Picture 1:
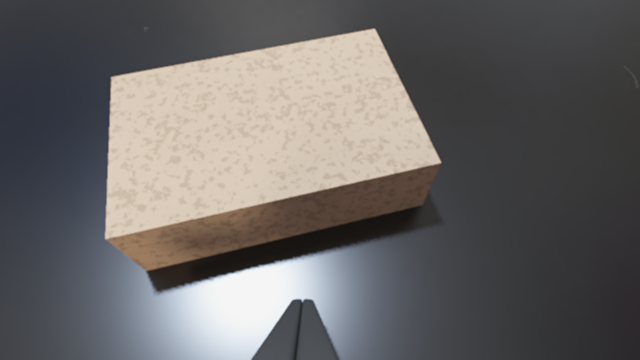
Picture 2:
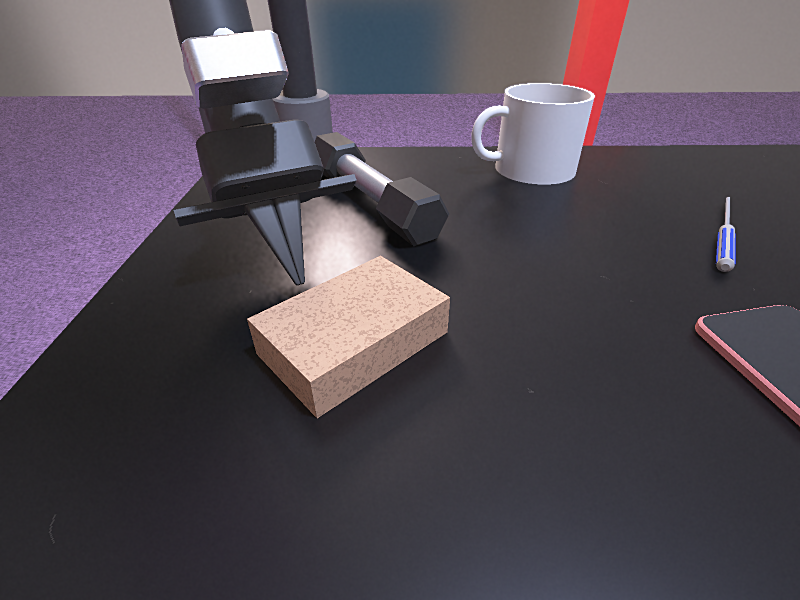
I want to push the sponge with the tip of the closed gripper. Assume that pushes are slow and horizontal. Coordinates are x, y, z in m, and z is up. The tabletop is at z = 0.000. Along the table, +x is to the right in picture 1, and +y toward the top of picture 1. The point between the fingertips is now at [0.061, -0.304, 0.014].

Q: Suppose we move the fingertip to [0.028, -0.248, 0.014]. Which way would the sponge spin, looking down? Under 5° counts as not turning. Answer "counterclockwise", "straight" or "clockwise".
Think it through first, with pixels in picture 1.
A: The push goes from [302, 303] to [216, 147].
In picture 1, it goes mostly up.
The center of mass is at [268, 141].
The push's line passes left of the center of mass.
Pushing up, left of the center of mass, turns it clockwise.
Answer: clockwise

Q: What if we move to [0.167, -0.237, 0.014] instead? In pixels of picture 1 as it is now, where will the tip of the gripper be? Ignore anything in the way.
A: [589, 119]
